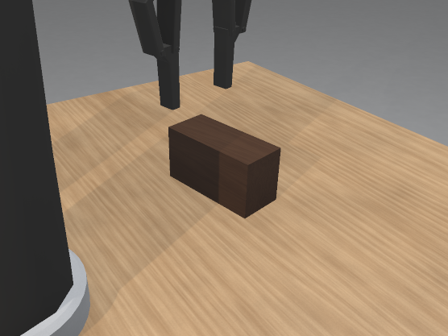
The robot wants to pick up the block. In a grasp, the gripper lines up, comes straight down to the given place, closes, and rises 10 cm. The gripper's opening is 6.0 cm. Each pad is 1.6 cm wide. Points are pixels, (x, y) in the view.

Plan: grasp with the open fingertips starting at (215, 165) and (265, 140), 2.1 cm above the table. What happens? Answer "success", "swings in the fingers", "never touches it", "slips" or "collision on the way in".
collision on the way in
